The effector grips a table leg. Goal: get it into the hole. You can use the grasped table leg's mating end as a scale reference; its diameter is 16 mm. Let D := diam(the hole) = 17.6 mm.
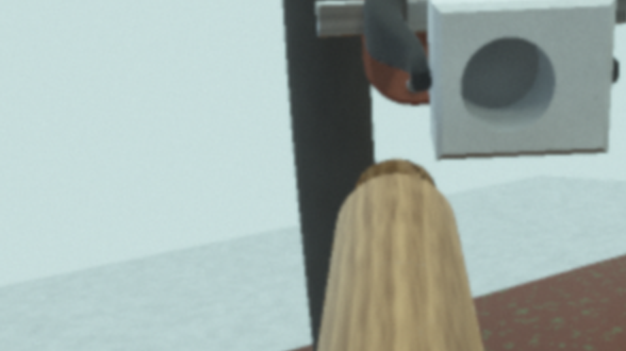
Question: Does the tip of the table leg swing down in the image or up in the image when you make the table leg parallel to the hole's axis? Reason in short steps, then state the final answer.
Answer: Tip at [395, 198]
50 mm back along its center line: [398, 298]
If it were straight, that would be at [401, 307]
The difference has a component of 9.2 px up in the image
At about 6.62 px/mm, that's 9.2 / 6.62 = 1.4 mm
Its back end leans asin(1.4 / 50) = 2° that way, so its tip points down in the image
=> up
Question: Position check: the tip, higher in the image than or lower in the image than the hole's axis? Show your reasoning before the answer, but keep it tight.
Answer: Tip at [395, 198], hole at [508, 85]
Gap along the axis ≈ 8.5 mm
Pushed straight in, it lands at [395, 185]
Its miss has a component of 100.1 px down in the image
Scale that way ≈ 5.2 px/mm
Offset = 100.1 / 5.2 = 19.2 mm
=> lower
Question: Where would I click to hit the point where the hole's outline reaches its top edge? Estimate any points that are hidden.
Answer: [510, 36]
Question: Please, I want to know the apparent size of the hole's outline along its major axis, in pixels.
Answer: 97
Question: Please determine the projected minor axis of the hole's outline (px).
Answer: 92
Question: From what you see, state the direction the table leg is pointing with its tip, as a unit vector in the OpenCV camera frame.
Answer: [0.01, -0.37, 0.93]
